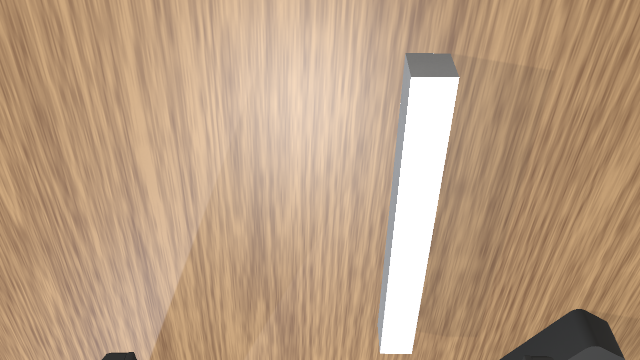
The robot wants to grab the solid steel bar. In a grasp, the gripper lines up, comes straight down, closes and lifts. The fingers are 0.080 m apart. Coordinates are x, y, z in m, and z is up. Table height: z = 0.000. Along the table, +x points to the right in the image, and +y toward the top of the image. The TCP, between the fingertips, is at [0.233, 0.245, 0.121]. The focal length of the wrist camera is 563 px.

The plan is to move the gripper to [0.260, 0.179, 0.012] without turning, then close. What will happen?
It's held firmly, and lifts cleanly.

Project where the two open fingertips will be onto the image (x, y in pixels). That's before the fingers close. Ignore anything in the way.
[297, 230] and [482, 231]

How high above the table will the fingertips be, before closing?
0.012 m

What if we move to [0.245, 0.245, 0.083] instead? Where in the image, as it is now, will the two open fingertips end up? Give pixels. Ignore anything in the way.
[221, 232] and [528, 234]

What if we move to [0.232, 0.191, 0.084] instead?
[200, 357] and [449, 359]

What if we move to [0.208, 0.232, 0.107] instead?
[61, 341] and [389, 344]
